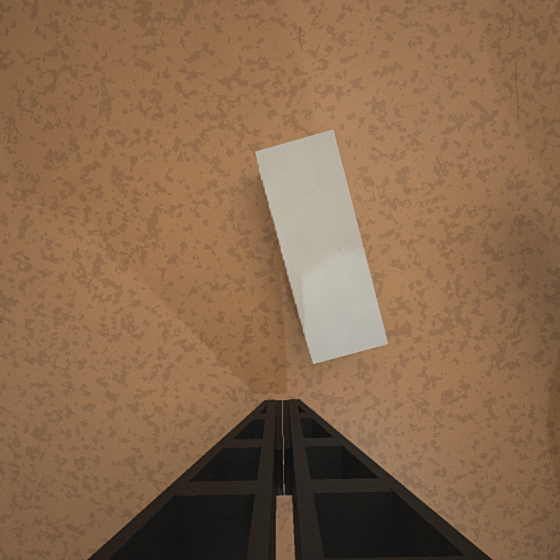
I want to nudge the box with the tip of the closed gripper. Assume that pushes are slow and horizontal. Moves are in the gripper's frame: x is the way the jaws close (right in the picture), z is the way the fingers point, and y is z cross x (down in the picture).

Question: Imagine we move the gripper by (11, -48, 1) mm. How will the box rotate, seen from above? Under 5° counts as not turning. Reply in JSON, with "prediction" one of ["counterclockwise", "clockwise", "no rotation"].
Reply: {"prediction": "counterclockwise"}
